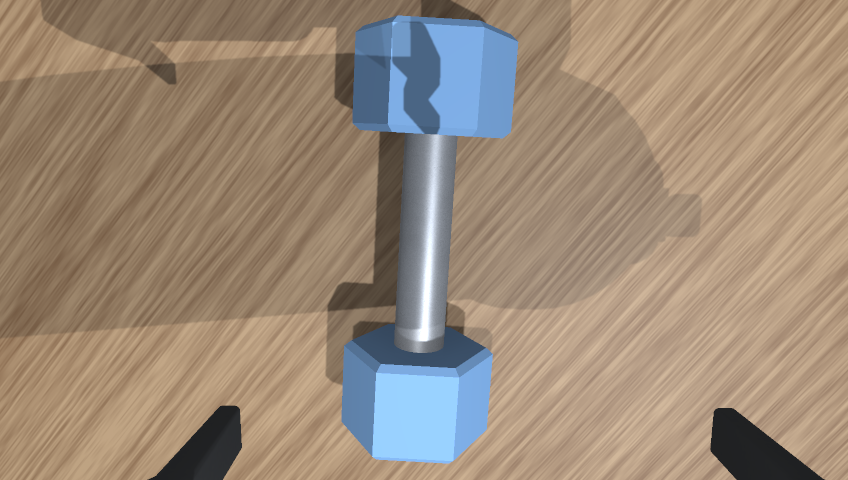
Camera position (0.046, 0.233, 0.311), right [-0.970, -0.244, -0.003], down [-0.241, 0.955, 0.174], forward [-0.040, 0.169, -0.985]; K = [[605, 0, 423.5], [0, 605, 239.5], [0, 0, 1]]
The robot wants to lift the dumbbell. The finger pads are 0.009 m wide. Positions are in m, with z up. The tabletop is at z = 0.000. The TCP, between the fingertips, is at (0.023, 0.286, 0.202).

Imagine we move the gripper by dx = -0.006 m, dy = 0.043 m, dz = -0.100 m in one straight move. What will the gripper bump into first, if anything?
Nothing

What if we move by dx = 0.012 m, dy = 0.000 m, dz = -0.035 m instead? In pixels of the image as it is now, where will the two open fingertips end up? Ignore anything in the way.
(235, 349) and (598, 350)

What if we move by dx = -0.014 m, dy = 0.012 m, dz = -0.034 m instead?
(325, 420) and (686, 422)

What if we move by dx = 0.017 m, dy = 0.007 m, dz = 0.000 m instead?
(149, 439) and (618, 441)

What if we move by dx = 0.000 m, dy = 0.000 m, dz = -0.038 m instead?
(285, 356) and (642, 358)

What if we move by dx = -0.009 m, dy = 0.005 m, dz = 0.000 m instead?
(279, 461) and (746, 463)

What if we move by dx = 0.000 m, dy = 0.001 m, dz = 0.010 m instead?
(221, 463) and (737, 466)

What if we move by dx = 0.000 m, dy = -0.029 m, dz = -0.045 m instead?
(314, 244) and (666, 245)
